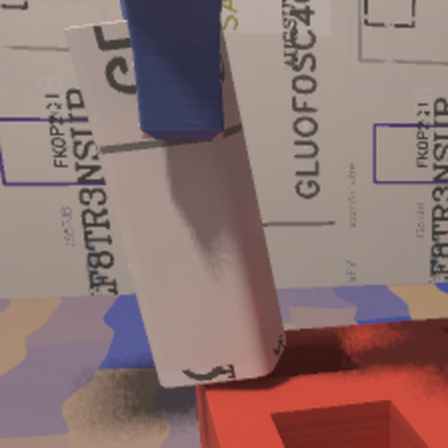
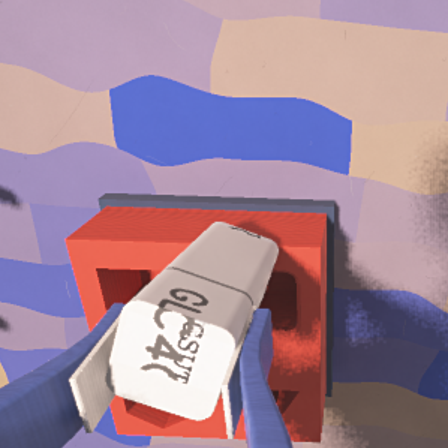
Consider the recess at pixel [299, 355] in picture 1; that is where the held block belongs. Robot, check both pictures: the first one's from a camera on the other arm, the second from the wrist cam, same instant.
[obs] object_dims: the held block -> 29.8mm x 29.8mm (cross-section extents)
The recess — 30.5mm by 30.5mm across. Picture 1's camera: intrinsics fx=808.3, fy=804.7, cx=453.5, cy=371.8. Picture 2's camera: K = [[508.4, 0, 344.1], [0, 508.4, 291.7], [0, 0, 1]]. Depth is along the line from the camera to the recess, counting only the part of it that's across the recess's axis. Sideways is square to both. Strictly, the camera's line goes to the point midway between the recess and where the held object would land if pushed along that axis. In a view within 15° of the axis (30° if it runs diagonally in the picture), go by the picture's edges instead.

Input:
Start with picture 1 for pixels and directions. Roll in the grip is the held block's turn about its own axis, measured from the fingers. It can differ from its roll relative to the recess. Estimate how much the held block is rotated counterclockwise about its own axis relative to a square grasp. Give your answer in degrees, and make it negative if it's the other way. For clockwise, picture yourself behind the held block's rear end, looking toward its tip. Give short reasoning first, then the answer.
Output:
Across its tip, its midline runs from (172, 368) to (280, 355)
Square in the fingers, that would run from (170, 375) to (280, 350)
So it's rolled about 19° clockwise
Final answer: -19
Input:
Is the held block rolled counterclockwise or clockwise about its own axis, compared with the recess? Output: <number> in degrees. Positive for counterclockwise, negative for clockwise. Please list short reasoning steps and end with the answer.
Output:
Across its tip, its midline runs from (172, 368) to (280, 355)
Matched to the recess, that would run from (170, 375) to (280, 350)
So it's rolled about 19° clockwise
Final answer: -19
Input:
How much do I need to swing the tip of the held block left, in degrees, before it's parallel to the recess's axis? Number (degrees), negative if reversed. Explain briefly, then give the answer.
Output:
Tip at (226, 362)
50 mm back along its center line: (182, 177)
If it were straight, that would be at (213, 175)
The difference has a component of 30.6 px left
At about 4.18 px/mm, that's 30.6 / 4.18 = 7.3 mm
Its rear end leans asin(7.3 / 50) = 8° that way, so its tip points right
Final answer: 8
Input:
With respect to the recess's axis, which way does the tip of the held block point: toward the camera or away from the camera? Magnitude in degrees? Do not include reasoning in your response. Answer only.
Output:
0 degrees
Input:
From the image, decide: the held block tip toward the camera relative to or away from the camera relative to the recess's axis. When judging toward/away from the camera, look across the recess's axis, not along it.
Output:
Toward
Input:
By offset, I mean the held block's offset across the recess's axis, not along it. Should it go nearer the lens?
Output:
No
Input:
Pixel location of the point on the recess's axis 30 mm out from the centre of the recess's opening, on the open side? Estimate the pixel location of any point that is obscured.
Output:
(295, 253)
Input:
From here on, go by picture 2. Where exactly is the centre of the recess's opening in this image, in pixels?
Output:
(262, 304)
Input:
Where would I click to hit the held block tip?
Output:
(236, 263)
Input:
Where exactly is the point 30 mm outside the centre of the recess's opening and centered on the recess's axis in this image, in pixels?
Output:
(248, 343)
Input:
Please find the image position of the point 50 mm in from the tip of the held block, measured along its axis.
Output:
(205, 310)
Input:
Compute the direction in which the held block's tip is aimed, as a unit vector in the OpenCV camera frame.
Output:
[0.01, -0.36, 0.93]
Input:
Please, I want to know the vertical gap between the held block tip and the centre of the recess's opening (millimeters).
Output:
2.9 mm
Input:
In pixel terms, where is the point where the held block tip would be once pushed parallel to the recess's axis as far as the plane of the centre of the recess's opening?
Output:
(238, 260)
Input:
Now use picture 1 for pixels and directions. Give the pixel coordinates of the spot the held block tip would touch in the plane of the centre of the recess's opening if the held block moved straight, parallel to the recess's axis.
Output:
(227, 372)
